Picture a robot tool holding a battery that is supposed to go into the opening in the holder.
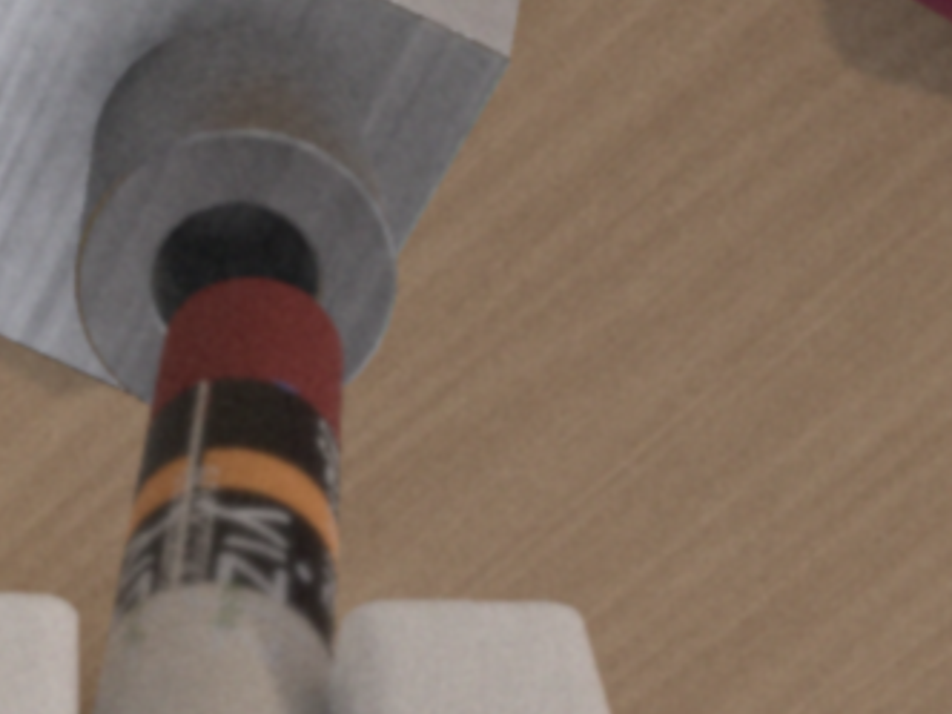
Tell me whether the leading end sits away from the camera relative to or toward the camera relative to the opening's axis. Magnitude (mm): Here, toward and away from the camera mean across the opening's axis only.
toward, 5.3 mm
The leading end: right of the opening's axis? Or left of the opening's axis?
right
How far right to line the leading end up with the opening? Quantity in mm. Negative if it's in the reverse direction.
-0.8
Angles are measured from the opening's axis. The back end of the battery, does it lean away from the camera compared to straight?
Yes
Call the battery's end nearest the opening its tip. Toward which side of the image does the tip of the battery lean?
Right
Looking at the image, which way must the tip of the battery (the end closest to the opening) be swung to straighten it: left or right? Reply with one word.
left
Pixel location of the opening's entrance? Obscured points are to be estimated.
[234, 285]
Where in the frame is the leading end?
[252, 355]
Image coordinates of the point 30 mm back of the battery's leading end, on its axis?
[217, 675]
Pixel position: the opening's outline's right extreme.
[319, 279]
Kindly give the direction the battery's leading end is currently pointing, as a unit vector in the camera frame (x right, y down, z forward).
[0.18, -0.52, 0.84]
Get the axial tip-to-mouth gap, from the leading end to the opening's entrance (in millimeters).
25.1 mm
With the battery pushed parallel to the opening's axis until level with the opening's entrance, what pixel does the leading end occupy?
[241, 213]
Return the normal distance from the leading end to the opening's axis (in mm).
5.4 mm
